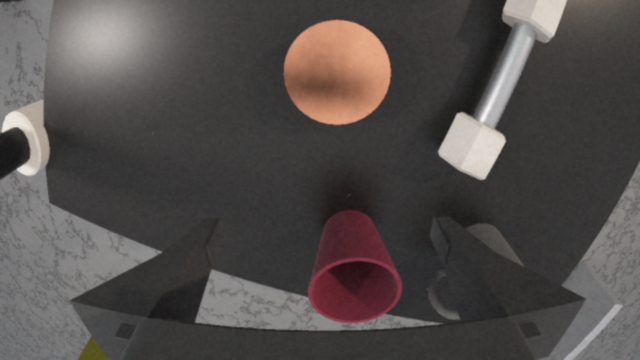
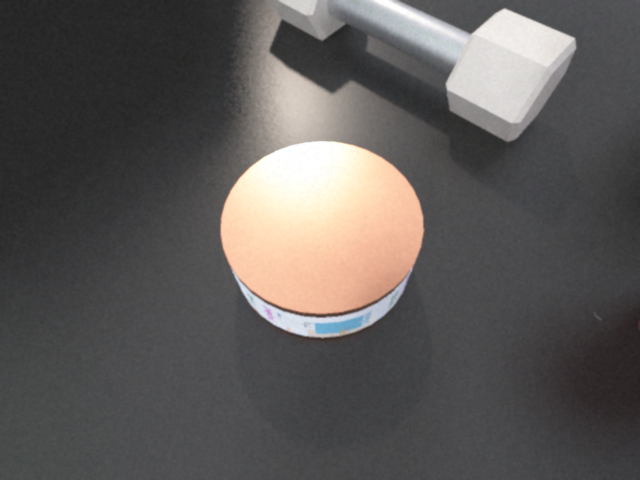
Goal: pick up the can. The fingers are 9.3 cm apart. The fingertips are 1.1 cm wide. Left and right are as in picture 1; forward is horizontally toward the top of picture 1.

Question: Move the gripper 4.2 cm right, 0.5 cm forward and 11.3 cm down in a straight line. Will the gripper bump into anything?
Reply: No
